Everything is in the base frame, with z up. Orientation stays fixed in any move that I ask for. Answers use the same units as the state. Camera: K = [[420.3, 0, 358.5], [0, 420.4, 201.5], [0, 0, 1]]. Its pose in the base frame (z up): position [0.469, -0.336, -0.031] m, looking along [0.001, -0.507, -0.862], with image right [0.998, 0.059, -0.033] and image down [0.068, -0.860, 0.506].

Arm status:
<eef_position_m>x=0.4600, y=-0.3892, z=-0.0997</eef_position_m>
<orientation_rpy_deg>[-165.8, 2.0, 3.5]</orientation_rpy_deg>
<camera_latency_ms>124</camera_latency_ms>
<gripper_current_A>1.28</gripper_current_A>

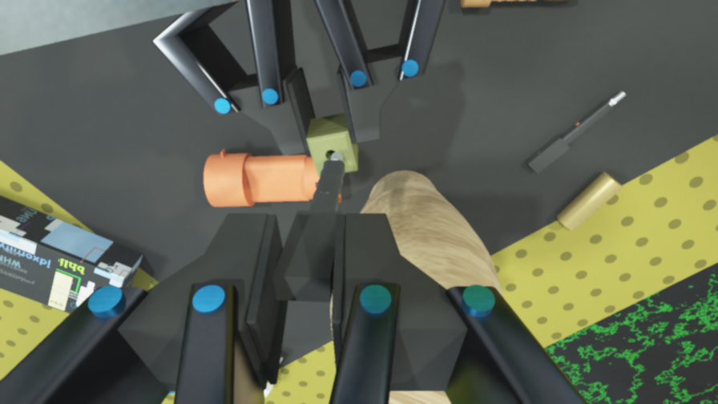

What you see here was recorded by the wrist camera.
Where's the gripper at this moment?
x=0.4600, y=-0.3892, z=-0.0997
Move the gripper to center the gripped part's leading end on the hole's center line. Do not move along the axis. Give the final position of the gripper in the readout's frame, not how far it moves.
x=0.4580, y=-0.3896, z=-0.0997
